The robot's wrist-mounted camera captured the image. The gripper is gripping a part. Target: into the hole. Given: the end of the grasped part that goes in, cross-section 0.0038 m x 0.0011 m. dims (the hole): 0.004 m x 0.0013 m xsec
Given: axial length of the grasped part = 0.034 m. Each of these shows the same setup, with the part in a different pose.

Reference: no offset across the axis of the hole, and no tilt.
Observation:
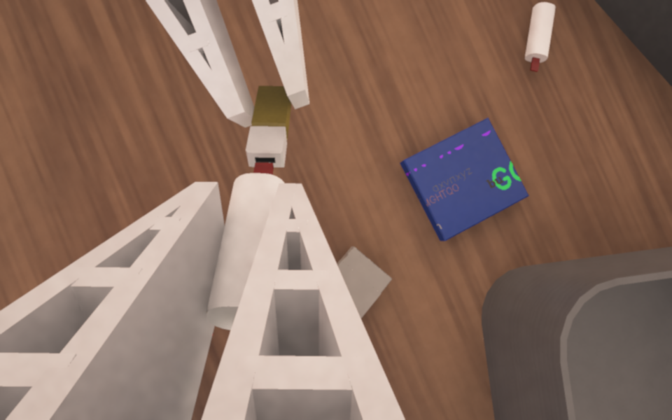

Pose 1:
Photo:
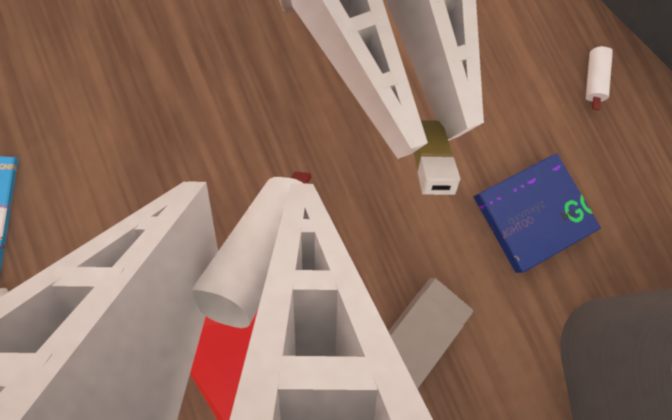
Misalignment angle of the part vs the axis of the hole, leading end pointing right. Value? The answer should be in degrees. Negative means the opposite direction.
19.2

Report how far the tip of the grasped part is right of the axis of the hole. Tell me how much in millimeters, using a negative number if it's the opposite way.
-29.4

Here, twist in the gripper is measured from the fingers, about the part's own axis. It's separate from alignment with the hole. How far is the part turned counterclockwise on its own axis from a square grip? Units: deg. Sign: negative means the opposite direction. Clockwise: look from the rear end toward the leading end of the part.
11.5

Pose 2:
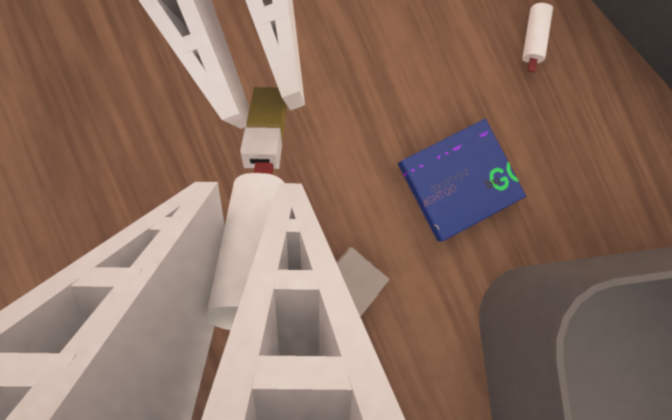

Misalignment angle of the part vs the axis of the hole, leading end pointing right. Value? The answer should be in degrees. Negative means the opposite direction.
0.0

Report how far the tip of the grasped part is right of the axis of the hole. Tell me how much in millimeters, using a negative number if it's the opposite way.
1.1

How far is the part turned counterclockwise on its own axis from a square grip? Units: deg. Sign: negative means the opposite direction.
0.0

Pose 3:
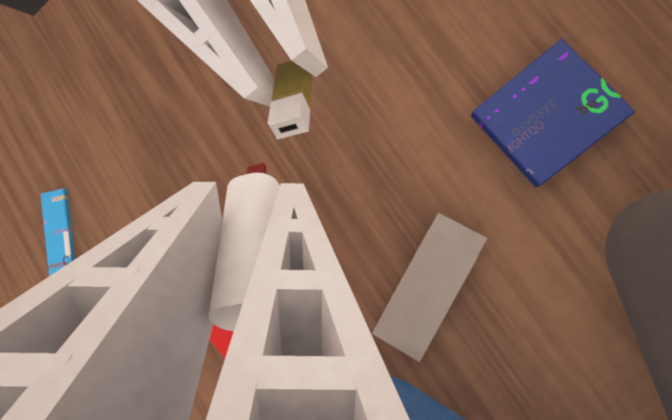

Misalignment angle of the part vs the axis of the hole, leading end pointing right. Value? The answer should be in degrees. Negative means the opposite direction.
-3.3

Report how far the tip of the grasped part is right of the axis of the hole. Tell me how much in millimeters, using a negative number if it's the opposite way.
-5.4

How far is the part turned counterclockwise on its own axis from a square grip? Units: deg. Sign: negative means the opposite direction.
16.0

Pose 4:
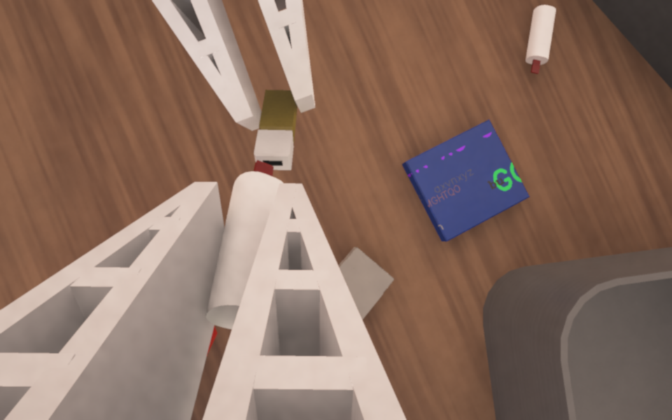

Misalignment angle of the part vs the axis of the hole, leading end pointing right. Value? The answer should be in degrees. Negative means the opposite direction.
0.0

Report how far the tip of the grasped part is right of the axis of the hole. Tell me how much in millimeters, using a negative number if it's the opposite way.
-1.7

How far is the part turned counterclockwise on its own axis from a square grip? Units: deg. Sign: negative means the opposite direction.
-30.5

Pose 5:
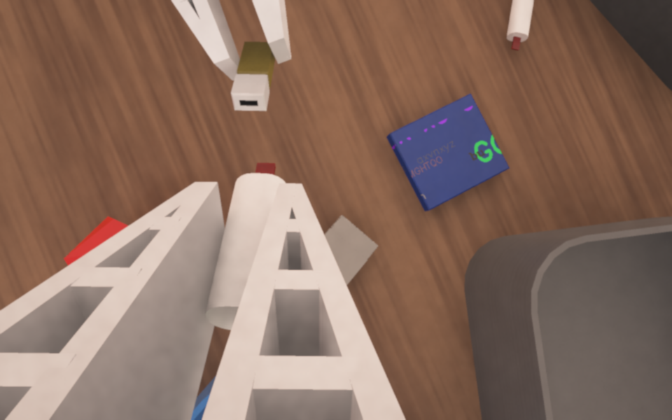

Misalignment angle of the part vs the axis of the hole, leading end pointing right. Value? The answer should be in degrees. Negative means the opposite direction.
0.9

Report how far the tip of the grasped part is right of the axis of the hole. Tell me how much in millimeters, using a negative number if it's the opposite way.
6.2

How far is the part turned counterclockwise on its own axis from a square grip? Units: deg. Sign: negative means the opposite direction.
0.0
